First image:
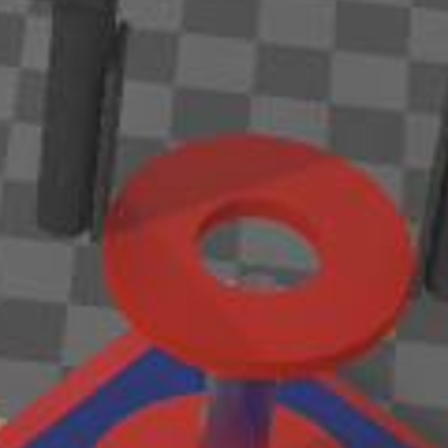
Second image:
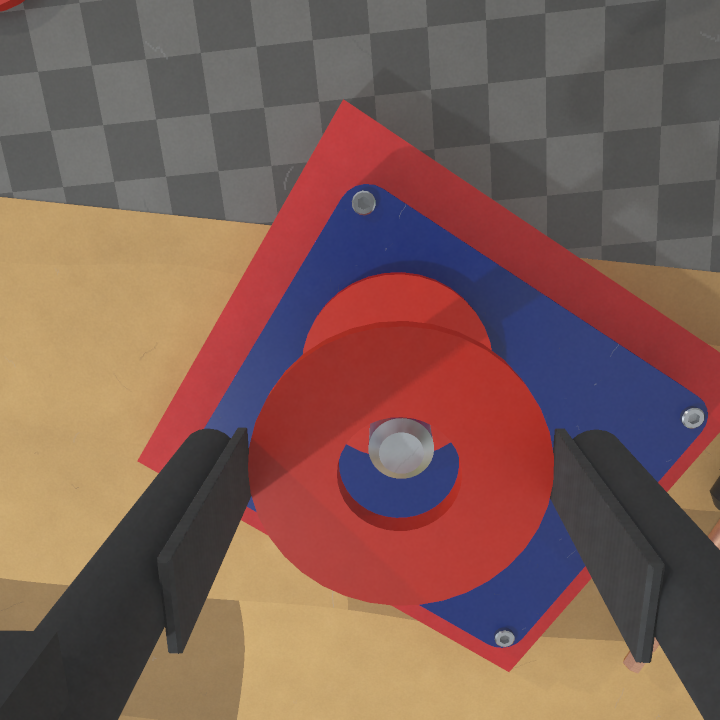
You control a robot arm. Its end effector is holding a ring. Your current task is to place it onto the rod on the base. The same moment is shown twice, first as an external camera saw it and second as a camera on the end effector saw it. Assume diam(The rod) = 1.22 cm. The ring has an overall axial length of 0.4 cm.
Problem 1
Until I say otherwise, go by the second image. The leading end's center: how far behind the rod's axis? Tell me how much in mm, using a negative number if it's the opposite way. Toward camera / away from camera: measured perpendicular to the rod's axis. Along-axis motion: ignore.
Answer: -0.7

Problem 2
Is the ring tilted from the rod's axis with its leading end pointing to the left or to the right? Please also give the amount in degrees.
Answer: 0 degrees

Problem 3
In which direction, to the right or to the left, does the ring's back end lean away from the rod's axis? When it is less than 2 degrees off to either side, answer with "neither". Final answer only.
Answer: neither
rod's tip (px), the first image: x=255, y=292
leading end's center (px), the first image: x=256, y=263
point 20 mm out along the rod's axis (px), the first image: x=268, y=208
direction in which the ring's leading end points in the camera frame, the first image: [-0.11, 0.70, 0.71]
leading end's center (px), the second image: x=398, y=464
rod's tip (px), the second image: x=401, y=453
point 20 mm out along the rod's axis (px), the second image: x=404, y=506
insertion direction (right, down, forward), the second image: [0.04, -0.28, 0.96]
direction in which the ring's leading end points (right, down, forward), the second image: [0.04, -0.28, 0.96]
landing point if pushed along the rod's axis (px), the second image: x=398, y=450
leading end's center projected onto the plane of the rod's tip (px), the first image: x=252, y=289
